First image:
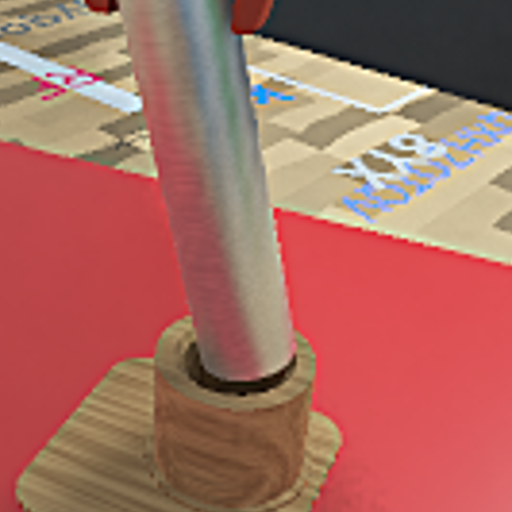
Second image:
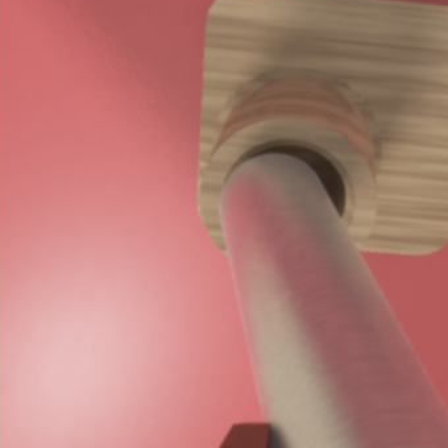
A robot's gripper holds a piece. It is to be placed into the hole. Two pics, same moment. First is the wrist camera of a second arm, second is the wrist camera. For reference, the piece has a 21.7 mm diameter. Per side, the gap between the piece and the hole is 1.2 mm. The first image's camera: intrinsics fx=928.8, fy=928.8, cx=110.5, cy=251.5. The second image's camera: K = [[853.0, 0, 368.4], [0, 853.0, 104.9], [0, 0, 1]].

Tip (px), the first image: (247, 350)
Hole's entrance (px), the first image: (234, 355)
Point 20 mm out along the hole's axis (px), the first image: (240, 283)
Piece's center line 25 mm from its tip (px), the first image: (228, 257)
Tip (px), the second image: (272, 203)
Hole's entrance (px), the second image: (288, 201)
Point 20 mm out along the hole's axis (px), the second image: (281, 246)
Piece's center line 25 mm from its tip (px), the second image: (291, 255)
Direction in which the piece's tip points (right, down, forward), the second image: [-0.24, -0.26, 0.93]
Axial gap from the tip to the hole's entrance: 3.0 mm
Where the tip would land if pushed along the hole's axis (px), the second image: (273, 197)
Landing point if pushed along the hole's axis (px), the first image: (246, 361)
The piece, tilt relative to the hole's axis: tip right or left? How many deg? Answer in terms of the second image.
12 degrees left
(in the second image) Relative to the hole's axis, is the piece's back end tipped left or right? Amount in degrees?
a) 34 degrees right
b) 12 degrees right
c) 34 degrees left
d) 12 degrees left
b
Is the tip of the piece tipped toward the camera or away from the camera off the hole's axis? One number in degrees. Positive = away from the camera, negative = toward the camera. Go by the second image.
5
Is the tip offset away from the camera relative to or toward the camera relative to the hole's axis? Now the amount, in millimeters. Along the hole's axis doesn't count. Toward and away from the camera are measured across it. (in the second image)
0.3 mm toward
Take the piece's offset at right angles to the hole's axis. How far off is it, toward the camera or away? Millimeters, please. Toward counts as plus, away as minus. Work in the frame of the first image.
+1.7 mm
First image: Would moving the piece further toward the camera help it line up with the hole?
No
